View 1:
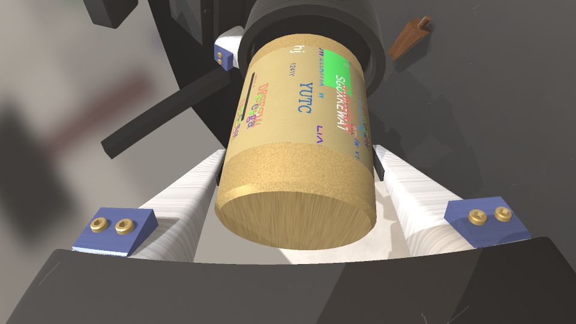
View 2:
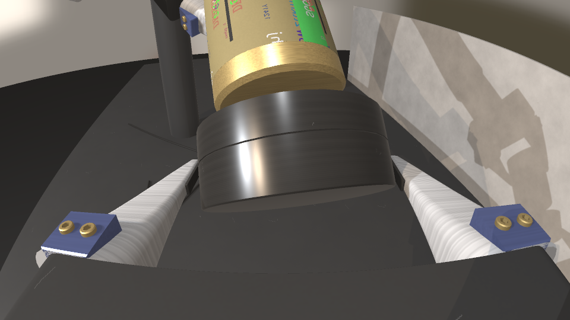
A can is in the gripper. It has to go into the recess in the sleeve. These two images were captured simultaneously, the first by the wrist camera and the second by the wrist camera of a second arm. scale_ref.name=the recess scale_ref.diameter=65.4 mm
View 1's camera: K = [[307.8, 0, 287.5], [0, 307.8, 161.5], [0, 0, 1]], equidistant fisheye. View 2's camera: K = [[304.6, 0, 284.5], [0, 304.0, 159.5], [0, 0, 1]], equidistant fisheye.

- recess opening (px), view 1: (311,67)
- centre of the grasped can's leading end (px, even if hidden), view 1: (305,80)
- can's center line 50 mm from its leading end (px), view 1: (299,163)
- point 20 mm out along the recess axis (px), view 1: (308,95)
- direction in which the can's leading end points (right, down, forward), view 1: [0.08, -0.83, 0.55]
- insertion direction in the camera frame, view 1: [0.10, -0.87, 0.49]
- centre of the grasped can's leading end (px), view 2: (282,101)
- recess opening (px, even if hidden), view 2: (289,129)
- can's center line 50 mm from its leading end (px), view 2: (263,14)
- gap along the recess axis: 12 mm
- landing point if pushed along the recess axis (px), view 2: (285,127)
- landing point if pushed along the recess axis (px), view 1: (306,64)
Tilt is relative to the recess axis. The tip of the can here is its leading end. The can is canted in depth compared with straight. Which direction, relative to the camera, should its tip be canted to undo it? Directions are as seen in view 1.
Toward the camera
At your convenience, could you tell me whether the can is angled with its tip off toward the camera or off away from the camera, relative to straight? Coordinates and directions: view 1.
Away
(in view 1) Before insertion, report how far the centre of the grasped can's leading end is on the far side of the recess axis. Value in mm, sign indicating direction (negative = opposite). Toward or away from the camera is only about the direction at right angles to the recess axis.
-2
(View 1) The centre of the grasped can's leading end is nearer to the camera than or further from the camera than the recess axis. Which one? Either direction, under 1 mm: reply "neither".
nearer
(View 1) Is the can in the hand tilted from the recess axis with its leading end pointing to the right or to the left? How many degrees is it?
left, 1 deg
